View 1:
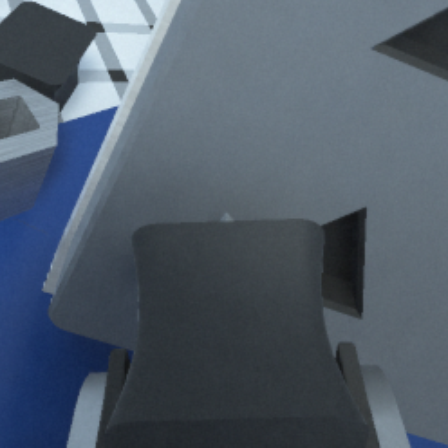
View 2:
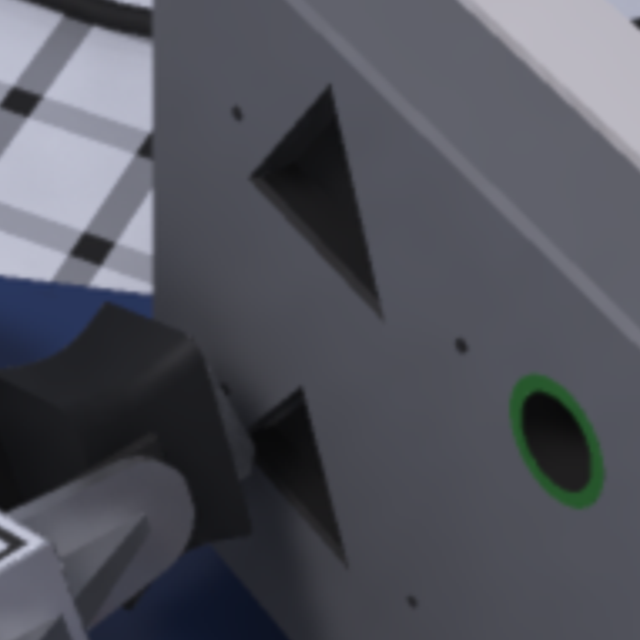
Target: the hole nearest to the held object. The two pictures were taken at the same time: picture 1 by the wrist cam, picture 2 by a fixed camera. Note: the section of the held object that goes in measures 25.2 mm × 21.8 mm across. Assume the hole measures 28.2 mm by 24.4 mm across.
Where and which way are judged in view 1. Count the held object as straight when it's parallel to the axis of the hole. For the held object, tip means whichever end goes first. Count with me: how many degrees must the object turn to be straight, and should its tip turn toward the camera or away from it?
2 degrees, away from the camera.
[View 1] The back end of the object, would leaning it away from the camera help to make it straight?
No
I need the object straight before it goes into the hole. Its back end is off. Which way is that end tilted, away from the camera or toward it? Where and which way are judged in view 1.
Away from the camera.
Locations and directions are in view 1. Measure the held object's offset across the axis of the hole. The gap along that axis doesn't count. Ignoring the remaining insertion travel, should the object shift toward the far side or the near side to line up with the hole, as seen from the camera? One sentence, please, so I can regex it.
It should shift toward the far side.
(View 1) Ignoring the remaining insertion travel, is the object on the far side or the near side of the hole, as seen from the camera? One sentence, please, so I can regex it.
It is on the near side.
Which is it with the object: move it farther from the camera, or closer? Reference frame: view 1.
Move it farther from the camera, 9 mm.
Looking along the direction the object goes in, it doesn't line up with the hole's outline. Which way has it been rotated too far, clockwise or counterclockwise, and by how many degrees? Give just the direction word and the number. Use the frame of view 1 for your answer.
counterclockwise 26
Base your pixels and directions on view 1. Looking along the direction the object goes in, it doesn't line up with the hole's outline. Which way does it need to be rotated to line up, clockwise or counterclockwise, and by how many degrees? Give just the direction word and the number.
clockwise 26
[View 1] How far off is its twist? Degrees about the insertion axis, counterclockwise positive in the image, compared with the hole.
+26
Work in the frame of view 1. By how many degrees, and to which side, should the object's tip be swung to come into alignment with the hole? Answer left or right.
4 degrees, right
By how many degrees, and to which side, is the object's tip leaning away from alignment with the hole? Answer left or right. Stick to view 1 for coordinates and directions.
4 degrees, left
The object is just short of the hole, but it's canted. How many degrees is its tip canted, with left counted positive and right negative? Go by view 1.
+4°
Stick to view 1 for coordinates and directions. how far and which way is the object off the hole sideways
15 mm left
